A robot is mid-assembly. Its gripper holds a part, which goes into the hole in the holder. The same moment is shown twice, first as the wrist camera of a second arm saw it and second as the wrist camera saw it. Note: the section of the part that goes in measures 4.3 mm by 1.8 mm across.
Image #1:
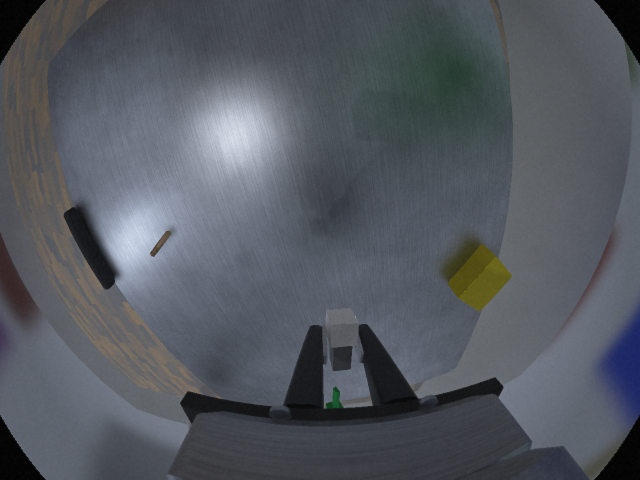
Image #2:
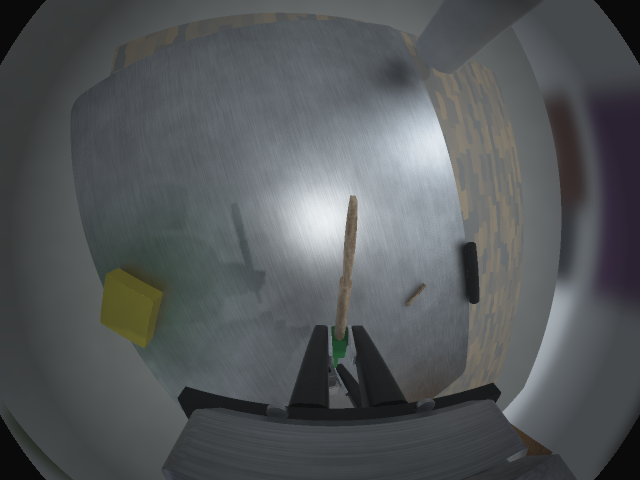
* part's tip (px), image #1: [336, 389]
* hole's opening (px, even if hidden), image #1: [339, 363]
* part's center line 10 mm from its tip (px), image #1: [335, 403]
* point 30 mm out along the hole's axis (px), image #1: [337, 406]
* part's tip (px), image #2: [335, 364]
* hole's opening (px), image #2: [328, 369]
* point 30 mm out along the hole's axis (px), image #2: [331, 338]
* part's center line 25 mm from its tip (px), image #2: [339, 335]
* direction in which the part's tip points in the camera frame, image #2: [-0.02, 0.88, 0.47]
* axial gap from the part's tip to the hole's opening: 12 mm
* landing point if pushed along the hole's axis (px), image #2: [333, 375]
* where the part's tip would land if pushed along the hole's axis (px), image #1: [337, 370]
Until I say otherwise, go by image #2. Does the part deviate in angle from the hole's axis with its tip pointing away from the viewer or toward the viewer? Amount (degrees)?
0 deg
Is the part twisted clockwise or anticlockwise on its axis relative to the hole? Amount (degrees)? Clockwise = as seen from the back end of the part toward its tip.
Unclear from this view: somewhere between 32 deg clockwise and 0 deg. A closer look or another angle would help.
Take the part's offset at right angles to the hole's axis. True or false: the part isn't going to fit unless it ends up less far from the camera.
False
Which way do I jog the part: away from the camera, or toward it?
away
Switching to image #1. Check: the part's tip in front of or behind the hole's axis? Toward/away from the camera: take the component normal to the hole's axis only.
in front
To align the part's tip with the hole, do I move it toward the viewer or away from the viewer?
away
